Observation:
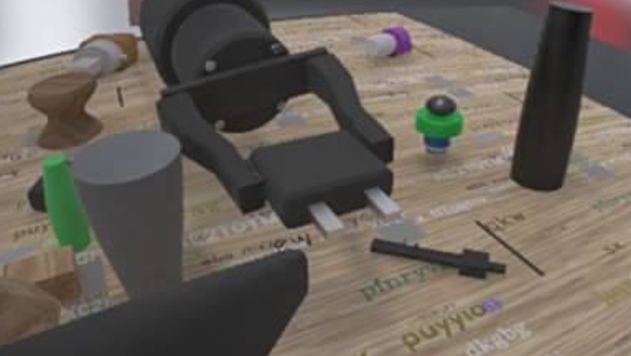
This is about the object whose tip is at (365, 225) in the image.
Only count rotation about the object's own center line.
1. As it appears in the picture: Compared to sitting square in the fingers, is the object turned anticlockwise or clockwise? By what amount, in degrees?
6.0° clockwise
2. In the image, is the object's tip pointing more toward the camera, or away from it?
Toward
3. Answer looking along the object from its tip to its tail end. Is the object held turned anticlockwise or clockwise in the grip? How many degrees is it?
6.0° clockwise
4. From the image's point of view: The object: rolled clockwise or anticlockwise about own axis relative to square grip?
Clockwise
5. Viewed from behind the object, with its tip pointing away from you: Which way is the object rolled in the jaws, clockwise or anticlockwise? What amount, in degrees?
6.0° anticlockwise
